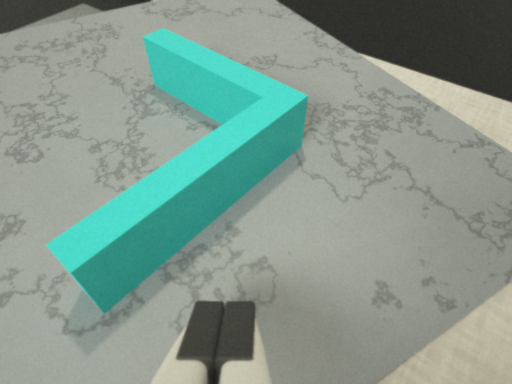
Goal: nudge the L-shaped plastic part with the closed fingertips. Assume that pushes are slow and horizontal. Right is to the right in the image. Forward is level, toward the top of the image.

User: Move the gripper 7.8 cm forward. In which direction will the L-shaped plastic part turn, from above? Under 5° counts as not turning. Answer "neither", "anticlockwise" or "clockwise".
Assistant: neither

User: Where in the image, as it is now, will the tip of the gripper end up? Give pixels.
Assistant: [236, 151]
